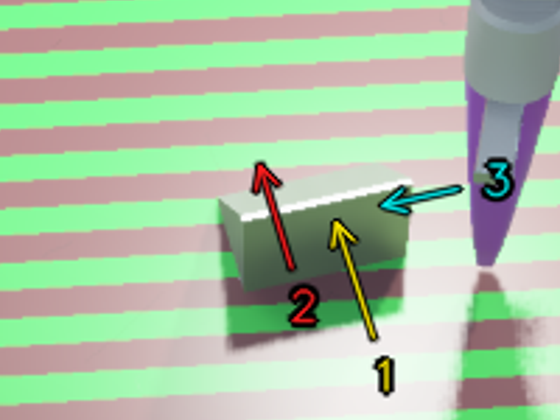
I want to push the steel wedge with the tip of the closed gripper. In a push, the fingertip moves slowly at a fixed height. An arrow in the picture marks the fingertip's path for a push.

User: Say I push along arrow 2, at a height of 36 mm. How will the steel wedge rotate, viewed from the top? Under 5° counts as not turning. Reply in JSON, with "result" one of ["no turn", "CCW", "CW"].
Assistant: {"result": "CW"}
